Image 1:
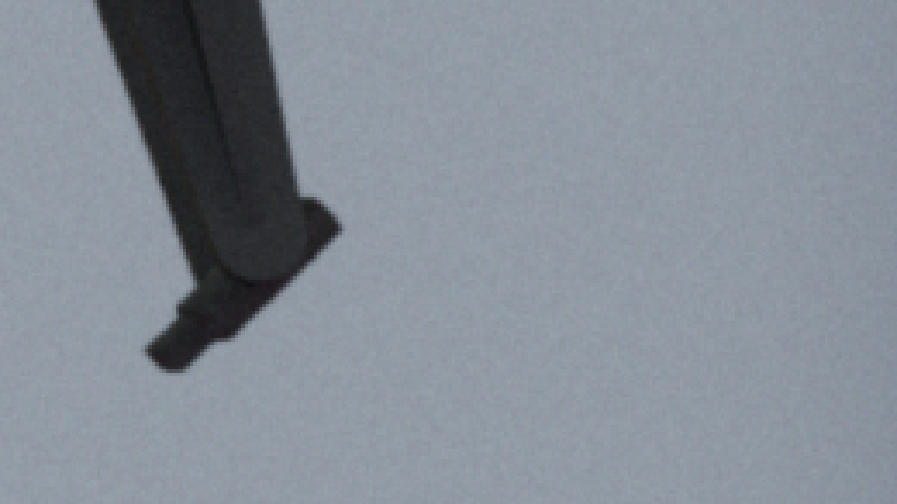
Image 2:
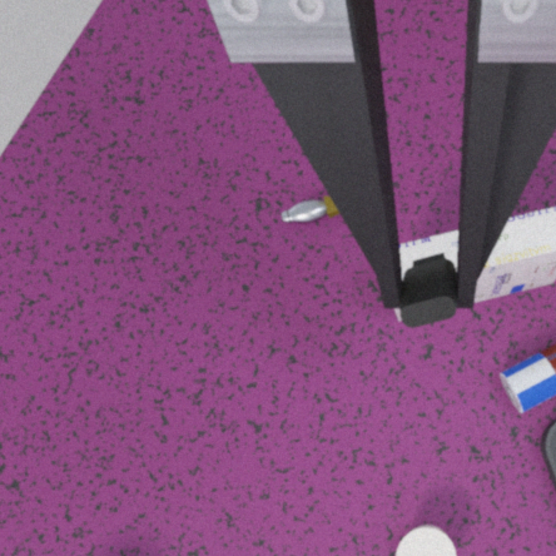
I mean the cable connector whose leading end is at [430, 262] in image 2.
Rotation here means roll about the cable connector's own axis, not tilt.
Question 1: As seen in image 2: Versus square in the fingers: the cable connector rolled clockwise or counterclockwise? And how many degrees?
counterclockwise, 16°
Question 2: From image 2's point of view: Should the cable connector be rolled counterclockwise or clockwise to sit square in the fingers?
clockwise
